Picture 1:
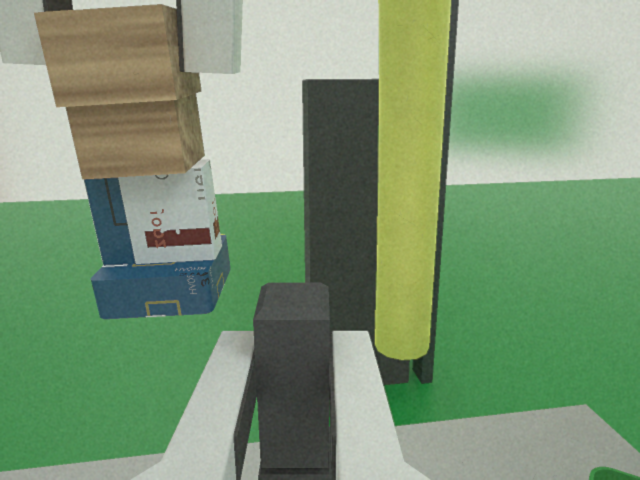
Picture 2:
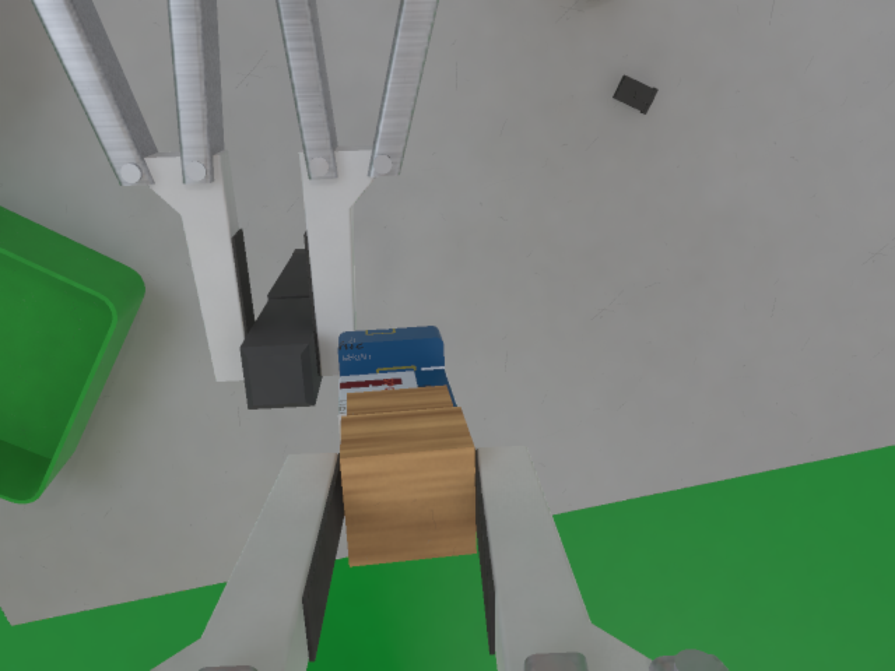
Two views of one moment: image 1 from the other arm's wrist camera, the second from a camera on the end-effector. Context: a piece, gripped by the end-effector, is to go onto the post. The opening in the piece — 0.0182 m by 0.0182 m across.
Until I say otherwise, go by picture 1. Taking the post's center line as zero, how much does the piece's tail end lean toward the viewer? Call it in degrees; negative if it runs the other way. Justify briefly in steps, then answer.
If it were straight, the piece would be seen about 65° from end-on
It's seen about 66° from end-on
Its tail end leans 66 - 65 = 1° away from the viewer, so its leading end points toward the viewer
So: -1
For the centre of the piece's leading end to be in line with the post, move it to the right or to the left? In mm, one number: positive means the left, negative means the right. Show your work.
Leading end at (170, 291), post at (293, 294)
Gap along the axis ≈ 0.9 mm
Pushed straight on, it lands at (171, 294)
Its miss has a component of 121.5 px to the left
Scale that way ≈ 4.3 px/mm
Offset = 121.5 / 4.3 = 28.3 mm
So: -28.3
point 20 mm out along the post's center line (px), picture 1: (291, 213)
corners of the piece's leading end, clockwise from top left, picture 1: (136, 272), (232, 267), (212, 314), (96, 320)
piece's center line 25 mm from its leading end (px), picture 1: (152, 188)
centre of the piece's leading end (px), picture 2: (391, 374)
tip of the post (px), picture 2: (276, 380)
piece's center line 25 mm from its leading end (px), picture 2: (397, 418)
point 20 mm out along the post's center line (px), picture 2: (262, 415)
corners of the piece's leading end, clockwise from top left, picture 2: (337, 331), (439, 324), (442, 415), (345, 423)
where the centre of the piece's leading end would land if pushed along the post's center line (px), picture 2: (391, 373)
